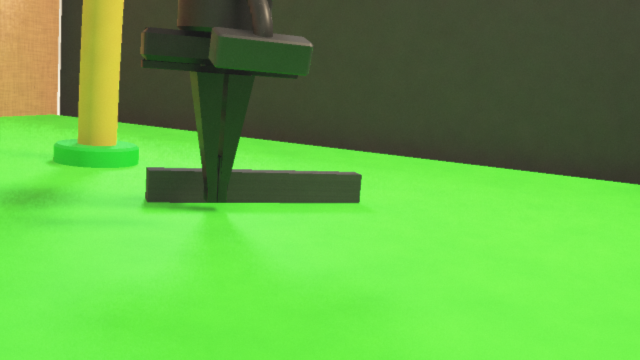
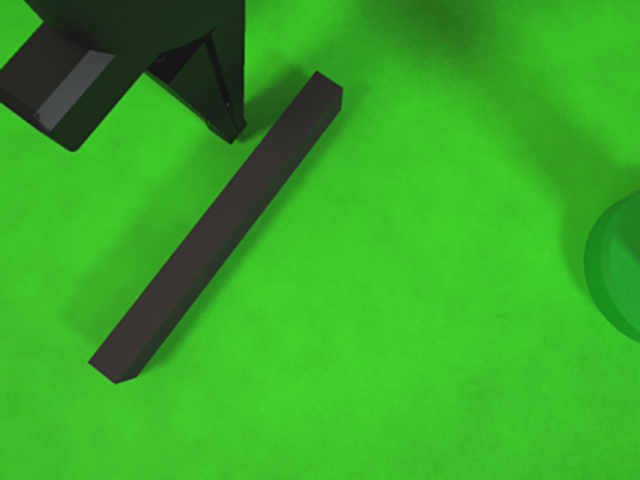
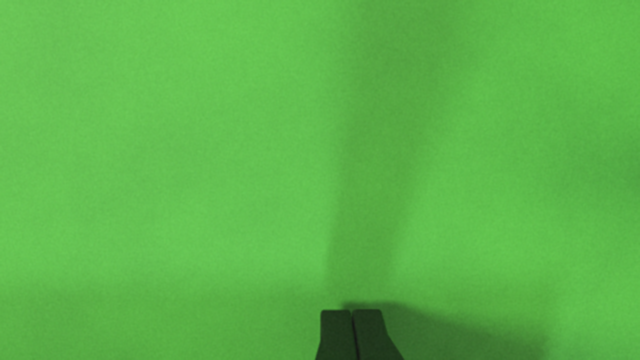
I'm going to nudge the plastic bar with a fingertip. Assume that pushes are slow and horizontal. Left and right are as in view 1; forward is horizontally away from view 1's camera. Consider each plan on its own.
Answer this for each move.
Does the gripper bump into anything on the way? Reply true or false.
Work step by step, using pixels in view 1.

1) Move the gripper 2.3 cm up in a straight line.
Path of the gripper's tip: [214, 201] to [216, 172]
Height above the table: 0.7 cm to 3.1 cm
Nothing is in the way.
Answer: false

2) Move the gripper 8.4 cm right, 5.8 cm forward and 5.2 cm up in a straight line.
Path of the gripper's tip: [214, 201] to [322, 138]
Height above the table: 0.7 cm to 5.9 cm
Nothing is in the way.
Answer: false

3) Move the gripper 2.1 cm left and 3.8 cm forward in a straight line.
Path of the gripper's tip: [214, 201] to [196, 191]
Height above the table: 0.7 cm to 0.7 cm
After 1.9 cm, a finger hits the plastic bar at [216, 171].
Answer: true

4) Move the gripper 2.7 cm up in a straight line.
Path of the gripper's tip: [214, 201] to [216, 168]
Height above the table: 0.7 cm to 3.4 cm
Nothing is in the way.
Answer: false
